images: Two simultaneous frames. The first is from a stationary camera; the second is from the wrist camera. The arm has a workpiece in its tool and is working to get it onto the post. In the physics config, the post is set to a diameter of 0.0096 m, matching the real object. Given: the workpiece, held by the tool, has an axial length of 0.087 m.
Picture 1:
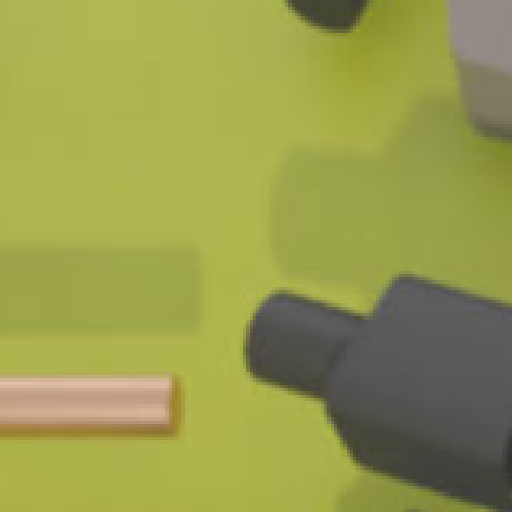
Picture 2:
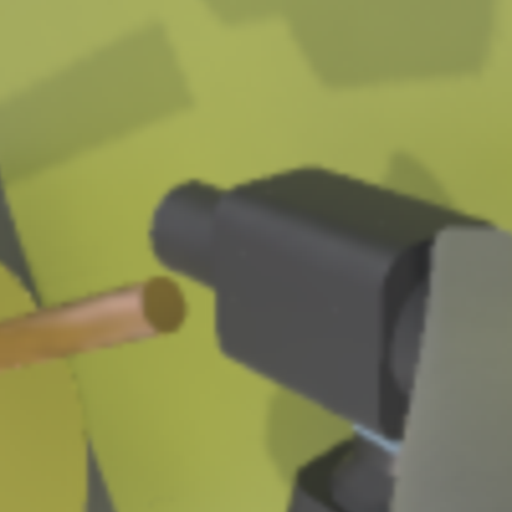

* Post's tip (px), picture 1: (175, 406)
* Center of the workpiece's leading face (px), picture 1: (271, 335)
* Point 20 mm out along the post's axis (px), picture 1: (306, 407)
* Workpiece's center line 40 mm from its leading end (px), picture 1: (490, 404)
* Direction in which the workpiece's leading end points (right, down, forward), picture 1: [-0.86, -0.25, 0.45]
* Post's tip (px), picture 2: (164, 304)
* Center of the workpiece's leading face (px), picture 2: (187, 225)
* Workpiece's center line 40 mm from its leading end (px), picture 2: (372, 302)
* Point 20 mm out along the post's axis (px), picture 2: (247, 283)
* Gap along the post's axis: 13.8 mm
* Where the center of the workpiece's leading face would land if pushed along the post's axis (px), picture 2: (131, 243)
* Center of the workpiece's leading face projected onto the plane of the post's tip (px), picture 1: (182, 335)
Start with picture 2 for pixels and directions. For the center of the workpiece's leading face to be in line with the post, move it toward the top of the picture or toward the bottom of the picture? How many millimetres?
Down, 10.9 mm
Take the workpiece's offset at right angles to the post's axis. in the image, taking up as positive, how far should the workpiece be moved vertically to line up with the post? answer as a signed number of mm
-10.9 mm
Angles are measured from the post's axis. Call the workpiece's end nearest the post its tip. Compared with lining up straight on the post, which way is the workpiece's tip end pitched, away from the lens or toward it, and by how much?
Away from the lens, 9°
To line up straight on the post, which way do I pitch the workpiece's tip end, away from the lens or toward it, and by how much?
Toward the lens, 9°
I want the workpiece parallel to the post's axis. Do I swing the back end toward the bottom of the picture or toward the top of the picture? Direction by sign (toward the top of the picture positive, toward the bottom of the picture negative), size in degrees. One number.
25
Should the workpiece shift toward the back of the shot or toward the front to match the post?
Toward the back
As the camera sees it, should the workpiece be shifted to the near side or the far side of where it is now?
the far side
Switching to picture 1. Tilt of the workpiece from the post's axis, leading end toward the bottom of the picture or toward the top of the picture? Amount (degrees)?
Up, 15 deg
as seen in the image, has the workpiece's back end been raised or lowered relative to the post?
it's been lowered.
